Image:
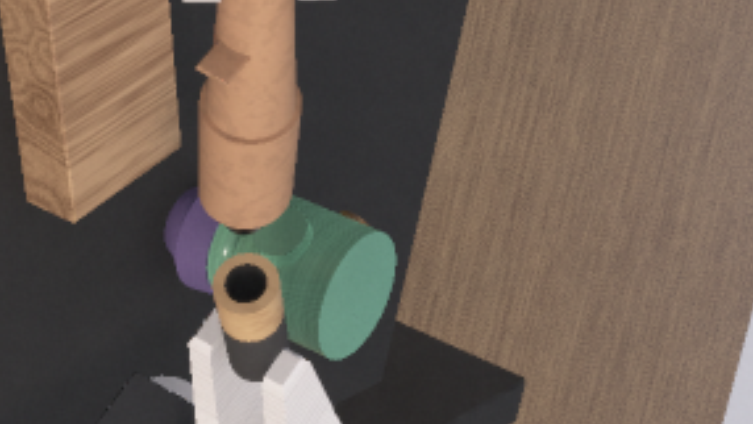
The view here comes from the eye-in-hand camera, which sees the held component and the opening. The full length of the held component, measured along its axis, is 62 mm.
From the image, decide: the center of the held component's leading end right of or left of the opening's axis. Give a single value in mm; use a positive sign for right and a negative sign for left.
1.3

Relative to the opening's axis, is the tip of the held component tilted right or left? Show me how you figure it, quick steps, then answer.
Tip at [243, 217]
30 mm back along its center line: [251, 89]
If it were straight, that would be at [220, 90]
The difference has a component of 30.4 px right
At about 8.74 px/mm, that's 30.4 / 8.74 = 3.5 mm
Its back end leans asin(3.5 / 30) = 7° that way, so its tip points left
Answer: Left

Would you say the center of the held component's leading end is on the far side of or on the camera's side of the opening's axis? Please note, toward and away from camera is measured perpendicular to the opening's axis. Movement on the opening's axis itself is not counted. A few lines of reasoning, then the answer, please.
Tip at [243, 217], opening at [246, 283]
Gap along the axis ≈ 10.6 mm
Pushed straight in, it lands at [250, 254]
Its miss has a component of 27.0 px away from the camera
Scale that way ≈ 6.62 px/mm
Offset = 27.0 / 6.62 = 4.1 mm
Answer: Far side

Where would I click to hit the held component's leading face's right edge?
[264, 214]

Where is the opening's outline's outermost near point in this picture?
[249, 302]

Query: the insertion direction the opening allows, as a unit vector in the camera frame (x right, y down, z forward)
[-0.01, 0.62, 0.79]

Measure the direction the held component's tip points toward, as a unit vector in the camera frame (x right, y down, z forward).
[-0.13, 0.62, 0.77]

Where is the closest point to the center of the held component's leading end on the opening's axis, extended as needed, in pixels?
[238, 246]

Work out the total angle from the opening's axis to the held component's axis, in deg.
7°
